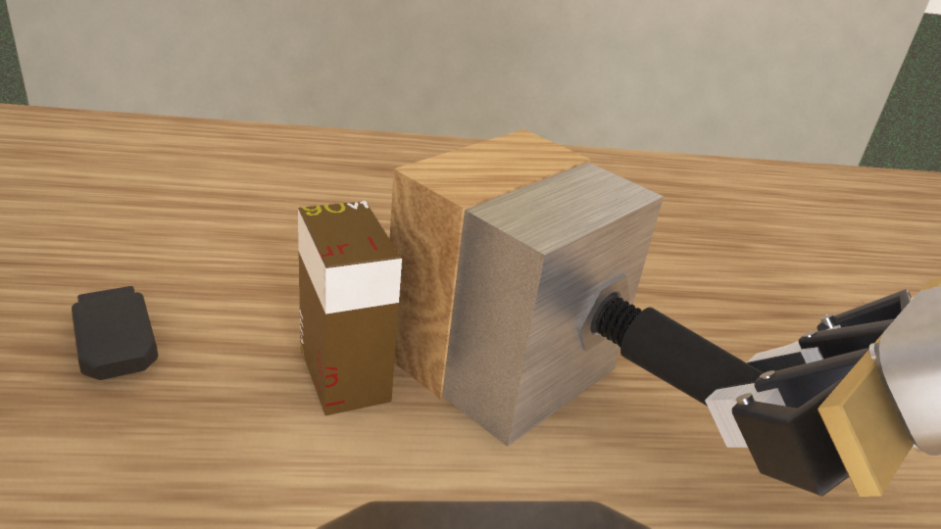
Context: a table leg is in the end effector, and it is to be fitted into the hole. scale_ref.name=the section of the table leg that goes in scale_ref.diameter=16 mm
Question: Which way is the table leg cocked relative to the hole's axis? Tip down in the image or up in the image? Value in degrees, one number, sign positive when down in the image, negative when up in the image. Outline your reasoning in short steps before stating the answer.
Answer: Tip at (607, 314)
30 mm back along its center line: (678, 356)
If it were straight, that would be at (678, 356)
The difference has a component of 0.0 px down in the image
At about 2.92 px/mm, that's 0.0 / 2.92 = 0.0 mm
Its rear end leans asin(0.0 / 30) = 0° that way
Answer: 0
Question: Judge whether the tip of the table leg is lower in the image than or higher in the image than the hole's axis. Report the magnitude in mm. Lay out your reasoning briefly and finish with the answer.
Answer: Tip at (607, 314), hole at (606, 313)
Gap along the axis ≈ 0.7 mm
Pushed straight in, it lands at (606, 313)
Its miss has a component of 0.0 px down in the image
Scale that way ≈ 2.74 px/mm
Offset = 0.0 / 2.74 = 0.0 mm
Answer: 0.0 mm
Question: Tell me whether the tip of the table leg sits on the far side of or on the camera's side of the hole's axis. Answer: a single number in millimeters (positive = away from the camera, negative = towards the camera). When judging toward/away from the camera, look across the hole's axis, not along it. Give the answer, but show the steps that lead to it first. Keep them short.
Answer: Tip at (607, 314), hole at (606, 313)
Gap along the axis ≈ 0.7 mm
Pushed straight in, it lands at (606, 313)
Its miss has a component of 0.0 px towards the camera
Scale that way ≈ 1.05 px/mm
Offset = 0.0 / 1.05 = 0.0 mm
Answer: 0.0
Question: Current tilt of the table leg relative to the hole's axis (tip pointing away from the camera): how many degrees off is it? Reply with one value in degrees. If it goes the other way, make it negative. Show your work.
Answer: If it were straight, the table leg would be seen about 68° from end-on
It's seen about 68° from end-on
Its rear end leans 68 - 68 = 0°
Answer: 0
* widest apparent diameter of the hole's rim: 46 px
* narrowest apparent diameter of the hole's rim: 18 px
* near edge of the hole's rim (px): (598, 309)
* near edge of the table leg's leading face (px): (600, 310)
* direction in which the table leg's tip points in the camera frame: [-0.71, -0.44, 0.55]
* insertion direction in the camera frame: [-0.71, -0.44, 0.55]
